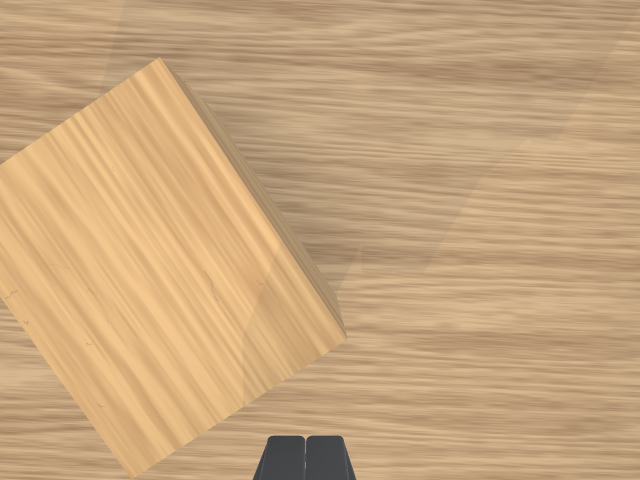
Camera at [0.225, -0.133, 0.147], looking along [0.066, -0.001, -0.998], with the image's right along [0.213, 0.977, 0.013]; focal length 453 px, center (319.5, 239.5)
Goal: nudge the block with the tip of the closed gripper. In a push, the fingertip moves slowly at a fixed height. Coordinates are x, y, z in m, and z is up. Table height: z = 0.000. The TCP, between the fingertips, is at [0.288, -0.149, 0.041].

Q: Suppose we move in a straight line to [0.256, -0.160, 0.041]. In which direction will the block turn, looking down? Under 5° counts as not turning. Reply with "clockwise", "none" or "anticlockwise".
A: none

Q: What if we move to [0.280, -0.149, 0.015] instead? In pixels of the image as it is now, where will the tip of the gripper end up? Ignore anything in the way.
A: [301, 404]
